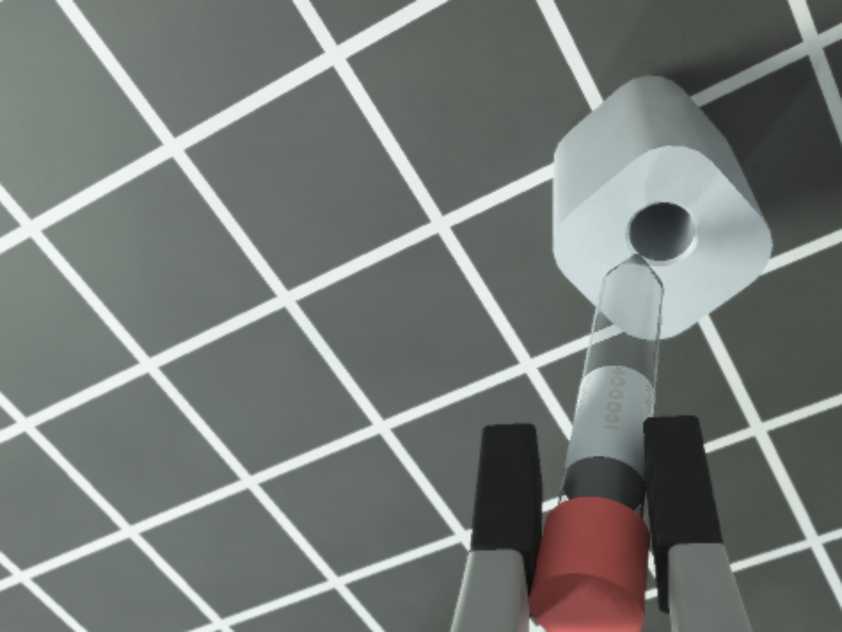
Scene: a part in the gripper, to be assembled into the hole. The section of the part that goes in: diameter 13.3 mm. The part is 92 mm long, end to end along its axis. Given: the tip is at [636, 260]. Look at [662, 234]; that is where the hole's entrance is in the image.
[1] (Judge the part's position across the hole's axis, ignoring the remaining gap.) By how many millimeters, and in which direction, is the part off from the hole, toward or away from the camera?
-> 1.8 mm away from the camera

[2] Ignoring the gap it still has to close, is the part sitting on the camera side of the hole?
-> No

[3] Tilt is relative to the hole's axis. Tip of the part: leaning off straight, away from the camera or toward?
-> Toward

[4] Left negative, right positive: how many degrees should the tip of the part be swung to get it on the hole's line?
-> -9°

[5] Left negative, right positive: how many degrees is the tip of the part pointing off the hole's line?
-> 9°

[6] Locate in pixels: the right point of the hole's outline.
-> [695, 227]

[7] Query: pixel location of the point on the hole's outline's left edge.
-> [630, 240]

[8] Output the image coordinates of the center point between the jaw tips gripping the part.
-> [591, 454]

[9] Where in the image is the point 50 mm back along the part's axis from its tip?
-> [614, 410]

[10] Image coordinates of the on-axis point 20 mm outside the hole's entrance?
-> [672, 277]

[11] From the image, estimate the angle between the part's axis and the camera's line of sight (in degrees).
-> 32°

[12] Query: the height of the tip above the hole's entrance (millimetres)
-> 6.5 mm

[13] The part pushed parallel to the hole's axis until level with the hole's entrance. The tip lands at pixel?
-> [634, 247]

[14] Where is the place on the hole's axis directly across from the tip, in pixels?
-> [665, 247]

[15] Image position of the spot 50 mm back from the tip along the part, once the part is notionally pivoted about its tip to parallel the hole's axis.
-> [658, 395]
